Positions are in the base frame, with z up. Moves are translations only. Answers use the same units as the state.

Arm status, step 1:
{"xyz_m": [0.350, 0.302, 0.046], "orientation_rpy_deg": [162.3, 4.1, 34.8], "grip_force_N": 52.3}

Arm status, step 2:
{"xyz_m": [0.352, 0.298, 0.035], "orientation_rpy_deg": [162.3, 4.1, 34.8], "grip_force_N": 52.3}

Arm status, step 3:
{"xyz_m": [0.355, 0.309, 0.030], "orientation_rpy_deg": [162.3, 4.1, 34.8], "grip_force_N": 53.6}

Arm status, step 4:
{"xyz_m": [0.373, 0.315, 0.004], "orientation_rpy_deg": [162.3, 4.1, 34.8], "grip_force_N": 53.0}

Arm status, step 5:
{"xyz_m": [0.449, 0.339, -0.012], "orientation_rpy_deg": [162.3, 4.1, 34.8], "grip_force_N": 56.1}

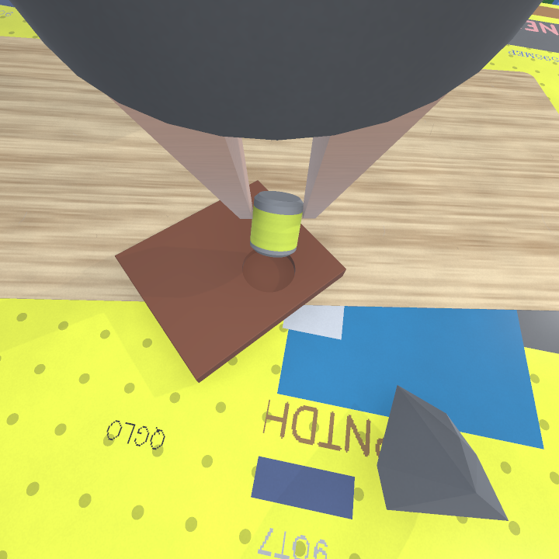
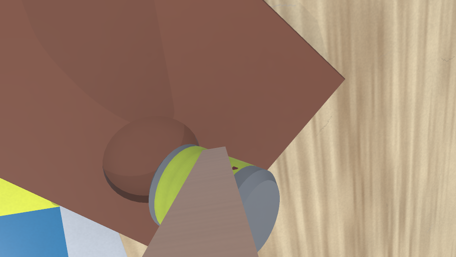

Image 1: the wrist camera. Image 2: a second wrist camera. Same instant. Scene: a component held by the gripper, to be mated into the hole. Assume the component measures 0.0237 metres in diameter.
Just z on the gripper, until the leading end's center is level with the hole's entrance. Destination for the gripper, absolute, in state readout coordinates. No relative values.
[0.449, 0.339, -0.025]

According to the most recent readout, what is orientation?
[162.3, 4.1, 34.8]

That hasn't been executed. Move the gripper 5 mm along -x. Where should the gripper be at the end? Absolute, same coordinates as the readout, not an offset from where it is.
[0.444, 0.339, -0.012]
